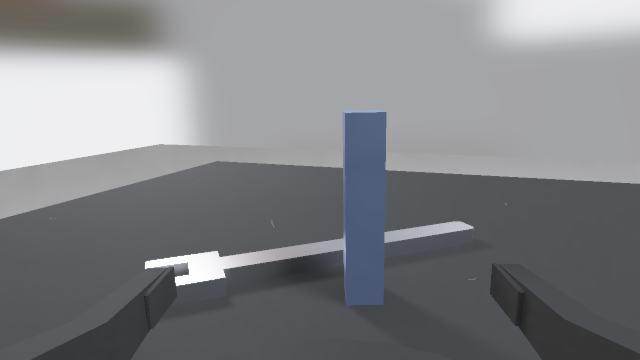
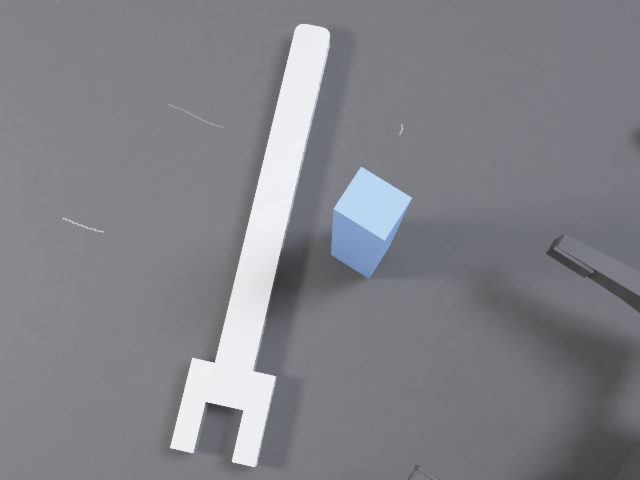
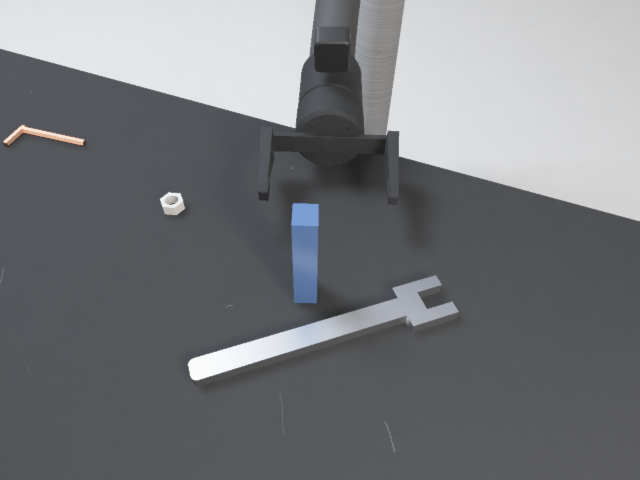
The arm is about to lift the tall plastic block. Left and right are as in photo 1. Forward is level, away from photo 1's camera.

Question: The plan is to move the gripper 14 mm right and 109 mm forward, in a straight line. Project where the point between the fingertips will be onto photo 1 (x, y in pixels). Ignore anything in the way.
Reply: (349, 195)

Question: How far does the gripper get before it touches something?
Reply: All the way

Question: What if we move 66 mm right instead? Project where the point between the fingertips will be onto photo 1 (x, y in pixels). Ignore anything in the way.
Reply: (530, 276)

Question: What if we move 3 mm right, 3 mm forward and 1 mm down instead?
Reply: (340, 278)

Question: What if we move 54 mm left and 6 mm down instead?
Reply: (170, 300)
